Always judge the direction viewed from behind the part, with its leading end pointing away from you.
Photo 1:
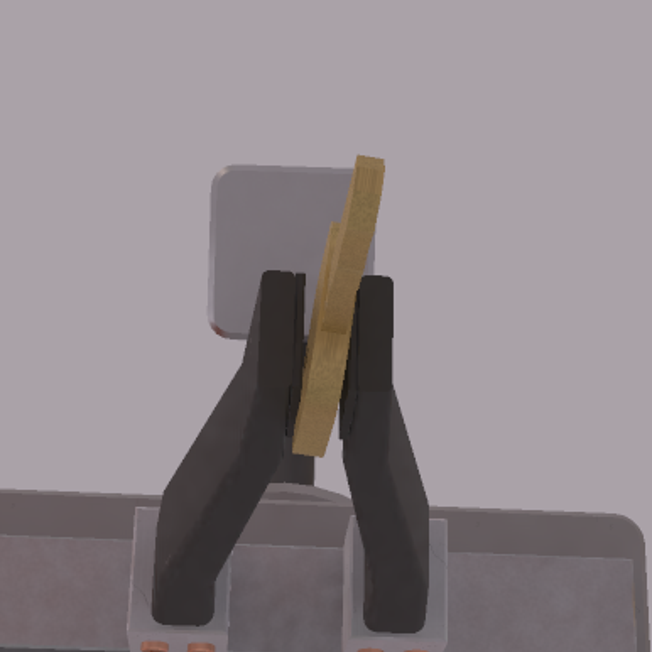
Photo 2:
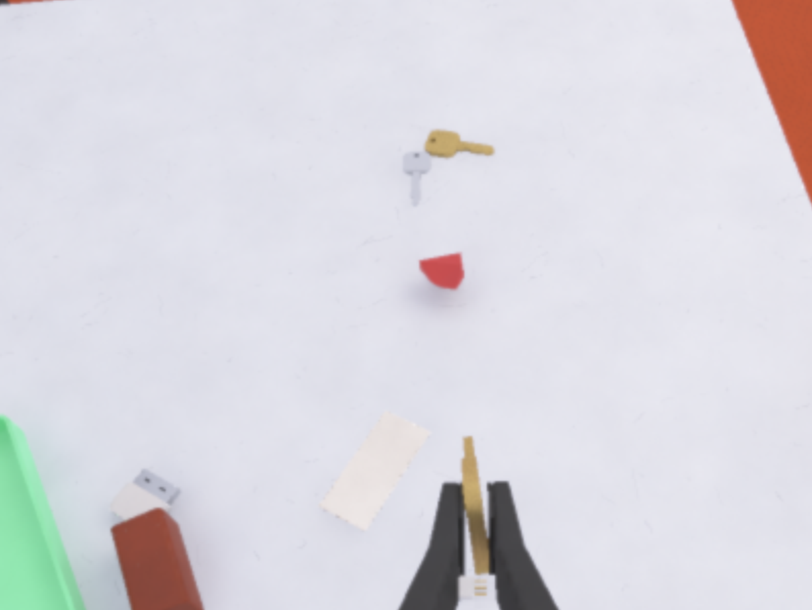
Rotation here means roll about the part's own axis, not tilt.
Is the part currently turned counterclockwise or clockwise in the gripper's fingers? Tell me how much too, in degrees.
Counterclockwise, 6°
